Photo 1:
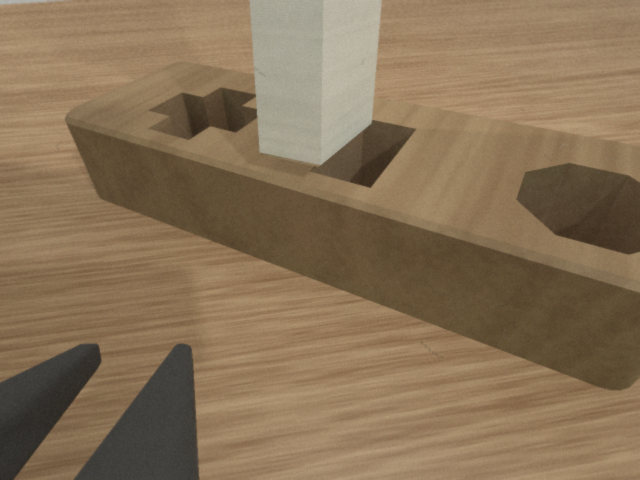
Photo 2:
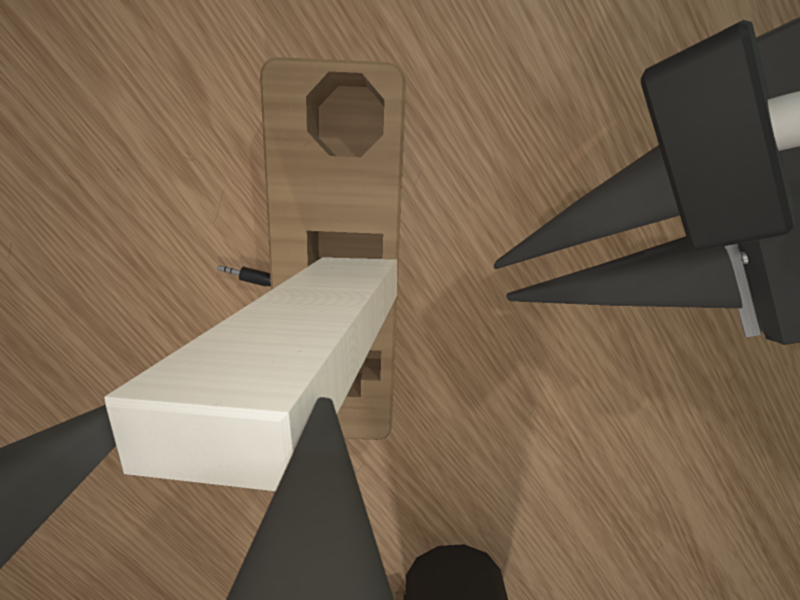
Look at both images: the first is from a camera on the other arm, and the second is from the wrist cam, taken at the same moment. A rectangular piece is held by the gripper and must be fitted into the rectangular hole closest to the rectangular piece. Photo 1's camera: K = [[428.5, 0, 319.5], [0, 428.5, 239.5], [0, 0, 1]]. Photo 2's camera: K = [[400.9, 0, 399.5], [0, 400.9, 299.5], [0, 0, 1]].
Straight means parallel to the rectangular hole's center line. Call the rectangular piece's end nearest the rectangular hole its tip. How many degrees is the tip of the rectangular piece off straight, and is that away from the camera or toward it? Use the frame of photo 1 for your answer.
8°, toward the camera
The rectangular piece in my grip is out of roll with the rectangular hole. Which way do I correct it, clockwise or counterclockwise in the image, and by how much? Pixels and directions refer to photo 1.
Clockwise, by 2°.
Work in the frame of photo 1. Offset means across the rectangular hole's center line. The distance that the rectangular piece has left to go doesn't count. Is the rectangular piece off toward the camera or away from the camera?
toward the camera
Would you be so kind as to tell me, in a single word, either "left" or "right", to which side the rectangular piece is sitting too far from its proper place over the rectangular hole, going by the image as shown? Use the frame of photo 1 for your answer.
left
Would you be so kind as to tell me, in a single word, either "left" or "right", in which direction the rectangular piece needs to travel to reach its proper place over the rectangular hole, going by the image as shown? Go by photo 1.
right
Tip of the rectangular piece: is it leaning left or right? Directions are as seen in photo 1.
Left.
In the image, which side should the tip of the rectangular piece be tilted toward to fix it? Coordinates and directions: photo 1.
Right
